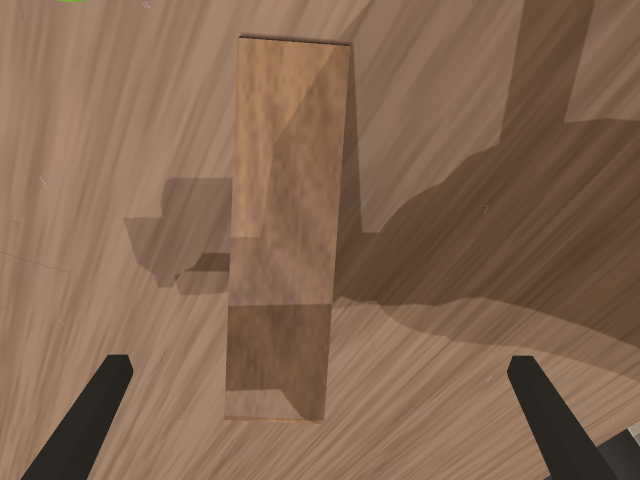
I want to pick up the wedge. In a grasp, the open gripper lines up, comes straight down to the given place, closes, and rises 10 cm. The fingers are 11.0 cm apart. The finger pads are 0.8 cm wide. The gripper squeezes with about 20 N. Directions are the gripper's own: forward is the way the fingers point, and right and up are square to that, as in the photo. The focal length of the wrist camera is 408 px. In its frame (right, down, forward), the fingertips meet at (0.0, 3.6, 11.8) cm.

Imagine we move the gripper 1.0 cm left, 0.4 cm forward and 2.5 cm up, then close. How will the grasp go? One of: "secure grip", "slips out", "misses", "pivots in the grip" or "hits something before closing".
secure grip
